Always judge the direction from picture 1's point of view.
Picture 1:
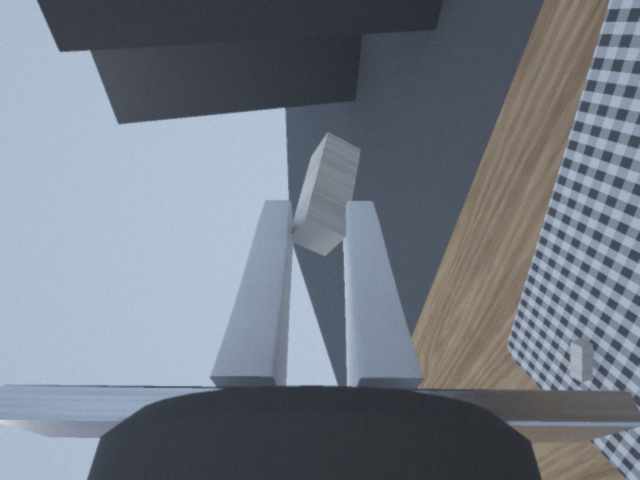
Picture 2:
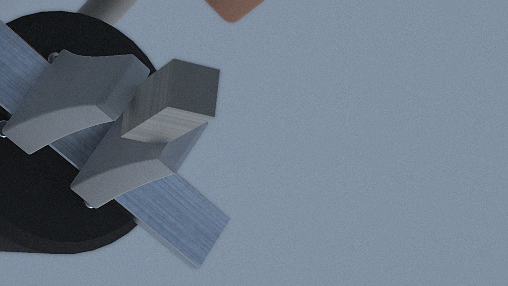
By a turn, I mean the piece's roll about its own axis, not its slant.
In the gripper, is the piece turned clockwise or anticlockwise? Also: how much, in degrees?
26.1° clockwise
